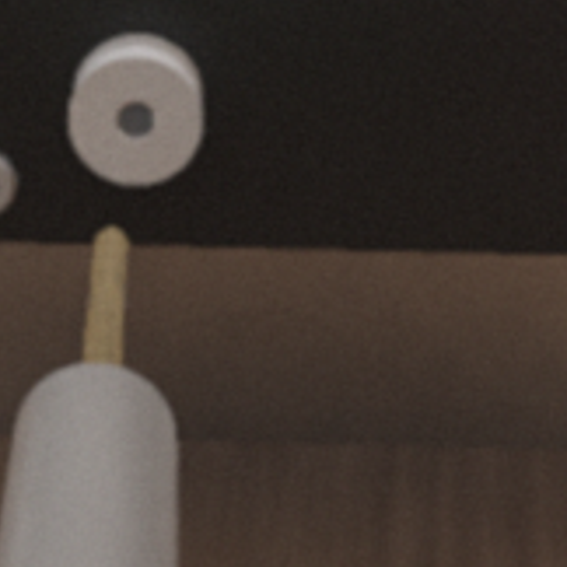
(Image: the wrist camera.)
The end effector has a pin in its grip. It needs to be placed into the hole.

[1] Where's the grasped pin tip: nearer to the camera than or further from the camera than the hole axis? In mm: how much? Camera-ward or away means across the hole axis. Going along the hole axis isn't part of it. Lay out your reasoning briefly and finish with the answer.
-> Tip at (112, 228), hole at (135, 121)
Gap along the axis ≈ 6.4 mm
Pushed straight in, it lands at (115, 202)
Its miss has a component of 83.4 px further from the camera
Scale that way ≈ 12.03 px/mm
Offset = 83.4 / 12.03 = 6.9 mm
So: further, 6.9 mm
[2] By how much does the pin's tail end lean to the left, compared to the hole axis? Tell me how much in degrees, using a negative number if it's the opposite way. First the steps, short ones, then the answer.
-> Tip at (112, 228)
50 mm back along its center line: (88, 525)
If it were straight, that would be at (76, 525)
The difference has a component of 11.8 px to the right
At about 18.19 px/mm, that's 11.8 / 18.19 = 0.6 mm
Its tail end leans asin(0.6 / 50) = 1° that way, so its tip points to the left
So: -1
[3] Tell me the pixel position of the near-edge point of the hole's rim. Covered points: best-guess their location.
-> (137, 103)
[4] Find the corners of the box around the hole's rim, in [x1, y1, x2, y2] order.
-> [116, 103, 154, 138]
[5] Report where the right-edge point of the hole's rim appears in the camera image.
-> (154, 123)
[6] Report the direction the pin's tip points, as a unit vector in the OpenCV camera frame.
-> [0.04, -0.24, 0.97]
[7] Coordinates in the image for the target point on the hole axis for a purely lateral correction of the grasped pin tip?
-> (133, 144)
